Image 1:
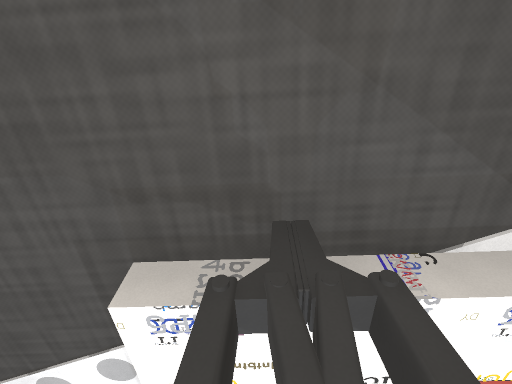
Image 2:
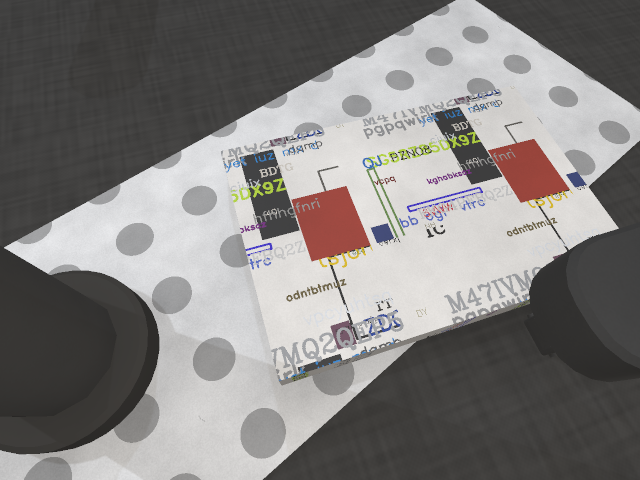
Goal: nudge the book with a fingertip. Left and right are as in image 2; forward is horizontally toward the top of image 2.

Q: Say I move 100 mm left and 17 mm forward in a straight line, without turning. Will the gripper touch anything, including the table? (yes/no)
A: yes
